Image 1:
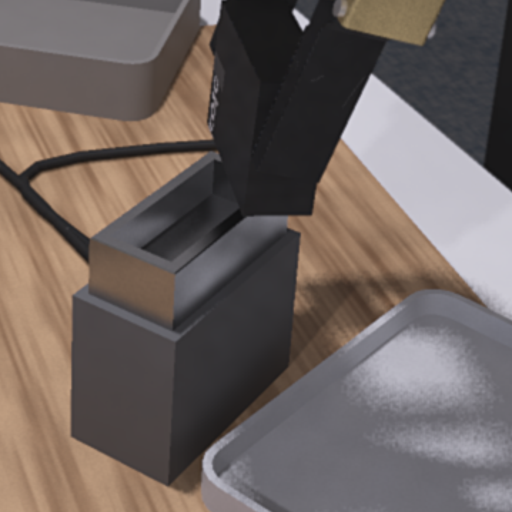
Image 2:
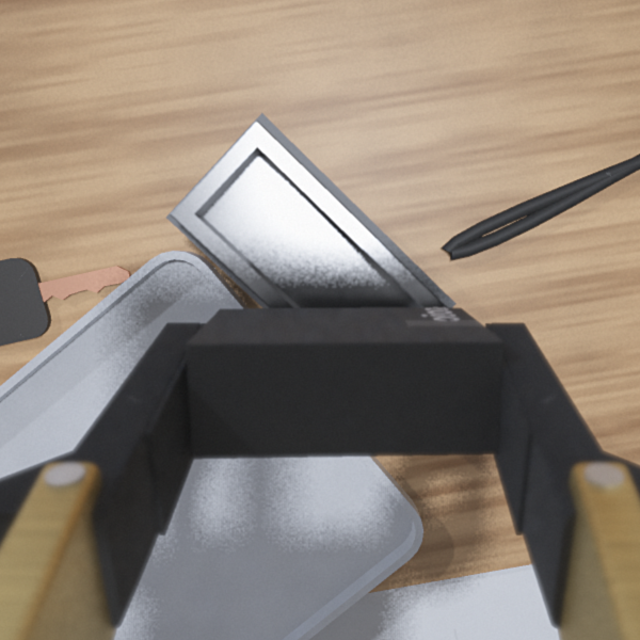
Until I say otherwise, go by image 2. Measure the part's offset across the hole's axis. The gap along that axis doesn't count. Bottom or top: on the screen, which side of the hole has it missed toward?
bottom
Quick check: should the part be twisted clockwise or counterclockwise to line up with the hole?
clockwise
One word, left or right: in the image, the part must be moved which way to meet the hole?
left
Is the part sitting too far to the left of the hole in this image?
No
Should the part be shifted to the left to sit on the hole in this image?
Yes
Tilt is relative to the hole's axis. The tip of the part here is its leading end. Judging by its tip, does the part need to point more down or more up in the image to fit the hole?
down
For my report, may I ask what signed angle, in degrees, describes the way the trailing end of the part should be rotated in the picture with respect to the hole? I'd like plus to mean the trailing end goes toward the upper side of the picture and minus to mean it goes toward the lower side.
+3°
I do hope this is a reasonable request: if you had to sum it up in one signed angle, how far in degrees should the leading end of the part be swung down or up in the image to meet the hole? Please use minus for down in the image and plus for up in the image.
-3°
